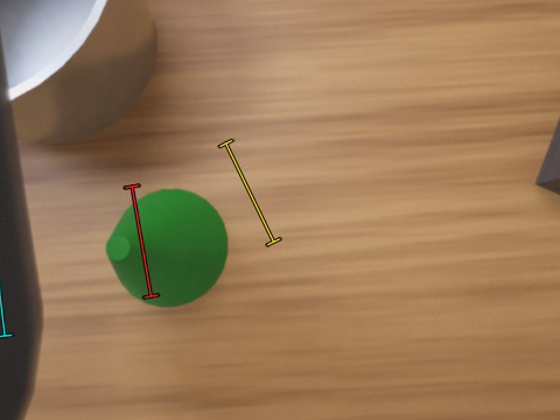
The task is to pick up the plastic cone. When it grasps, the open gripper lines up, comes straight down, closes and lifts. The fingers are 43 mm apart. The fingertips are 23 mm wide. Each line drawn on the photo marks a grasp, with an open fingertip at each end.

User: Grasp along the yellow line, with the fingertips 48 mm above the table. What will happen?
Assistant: The fingers miss it, and close on air.
